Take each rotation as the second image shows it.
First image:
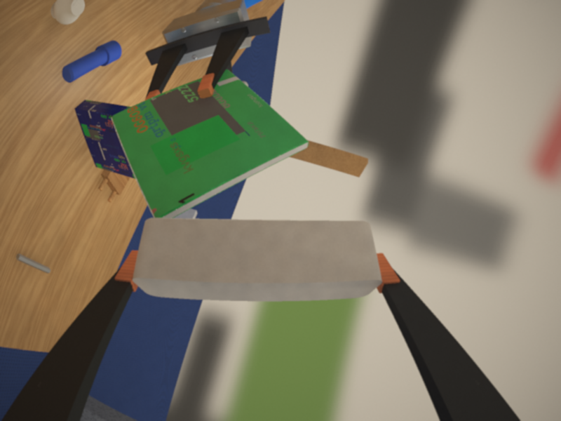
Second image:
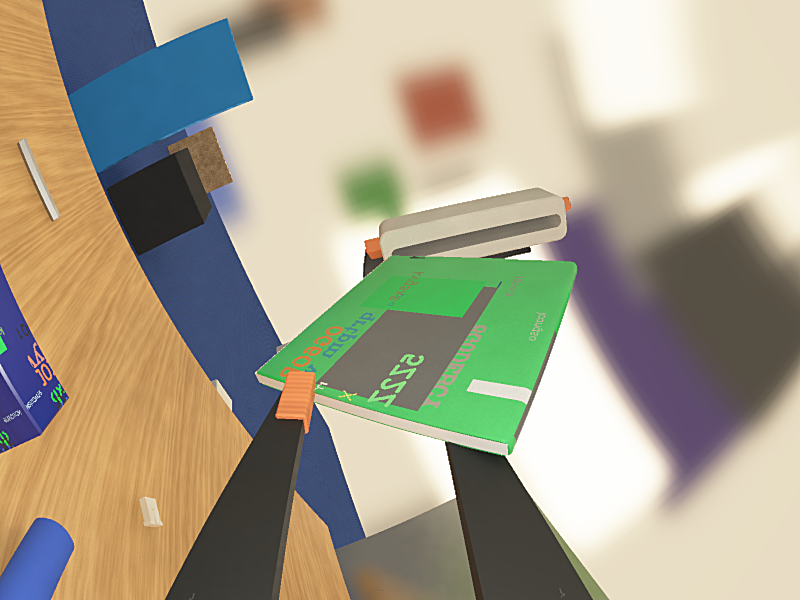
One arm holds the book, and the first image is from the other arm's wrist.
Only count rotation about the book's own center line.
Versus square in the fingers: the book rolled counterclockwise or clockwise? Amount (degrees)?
Counterclockwise, 17.8°
